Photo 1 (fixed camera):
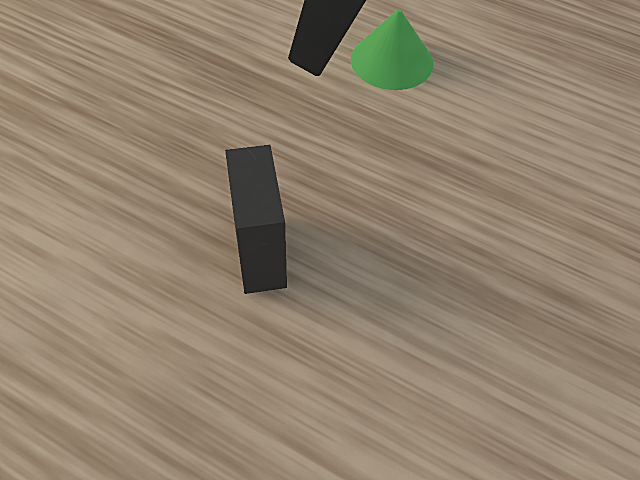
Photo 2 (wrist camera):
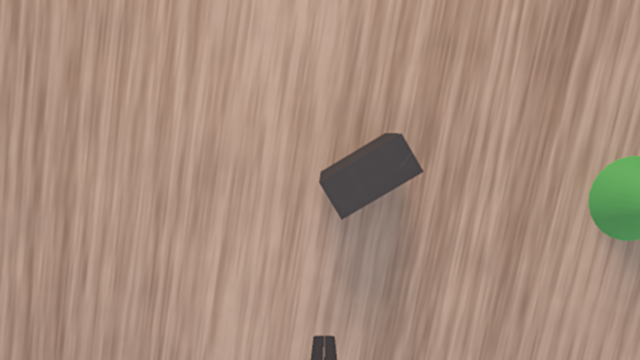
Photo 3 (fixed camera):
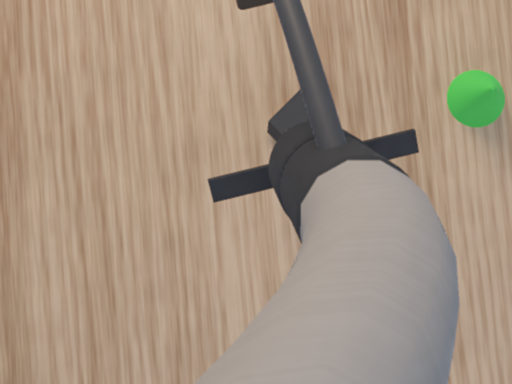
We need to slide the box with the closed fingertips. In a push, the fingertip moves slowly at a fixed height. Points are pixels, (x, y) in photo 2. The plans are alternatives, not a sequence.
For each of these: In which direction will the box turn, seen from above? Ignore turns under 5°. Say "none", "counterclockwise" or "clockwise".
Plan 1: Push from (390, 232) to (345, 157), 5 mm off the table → clockwise
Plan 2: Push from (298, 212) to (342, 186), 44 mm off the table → none
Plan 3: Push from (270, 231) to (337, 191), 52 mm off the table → none
